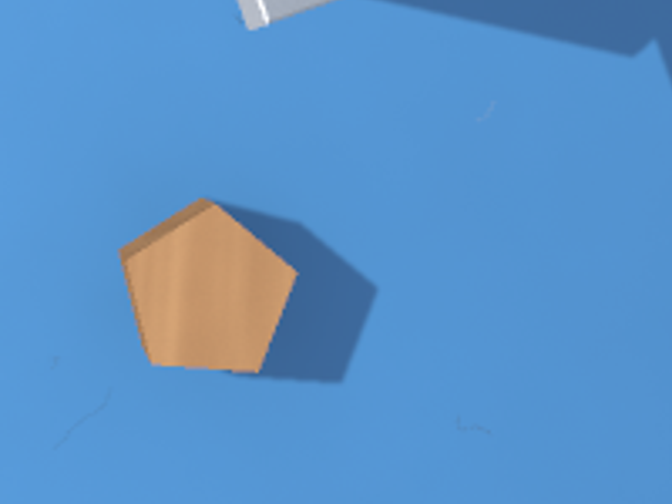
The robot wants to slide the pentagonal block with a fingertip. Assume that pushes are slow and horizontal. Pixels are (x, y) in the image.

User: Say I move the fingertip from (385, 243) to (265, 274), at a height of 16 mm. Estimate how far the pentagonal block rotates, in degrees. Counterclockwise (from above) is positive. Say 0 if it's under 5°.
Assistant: 0
